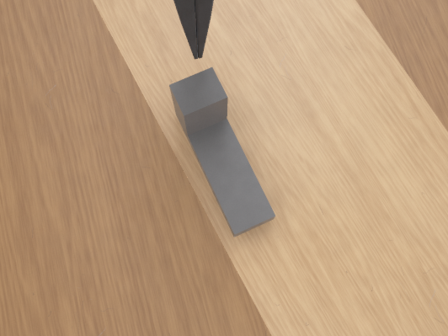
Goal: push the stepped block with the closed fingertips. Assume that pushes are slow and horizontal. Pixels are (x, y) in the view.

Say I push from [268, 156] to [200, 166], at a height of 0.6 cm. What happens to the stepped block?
It slides, and turns clockwise by about 45° (seen from above).
